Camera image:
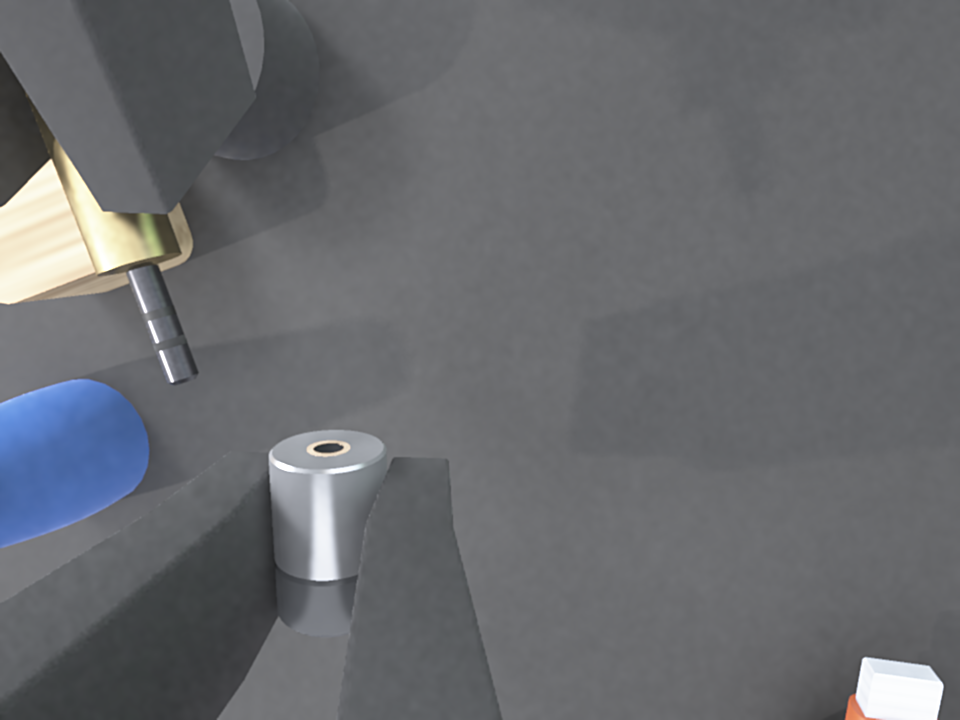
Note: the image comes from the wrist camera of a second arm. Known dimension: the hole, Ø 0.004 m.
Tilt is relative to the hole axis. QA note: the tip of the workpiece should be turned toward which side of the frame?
Left

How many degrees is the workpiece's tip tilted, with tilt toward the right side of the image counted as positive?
16°

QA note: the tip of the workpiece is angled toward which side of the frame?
Right

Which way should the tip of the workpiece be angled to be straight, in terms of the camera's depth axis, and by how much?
Away from the camera, 10°

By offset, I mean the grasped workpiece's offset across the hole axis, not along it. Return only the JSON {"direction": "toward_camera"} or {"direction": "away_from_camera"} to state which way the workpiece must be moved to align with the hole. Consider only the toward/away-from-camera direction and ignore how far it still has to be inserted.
{"direction": "away_from_camera"}

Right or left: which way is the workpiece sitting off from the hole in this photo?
left

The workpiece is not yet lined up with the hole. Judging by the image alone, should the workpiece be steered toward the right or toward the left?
Toward the right

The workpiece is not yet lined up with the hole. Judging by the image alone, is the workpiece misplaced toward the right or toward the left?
Toward the left
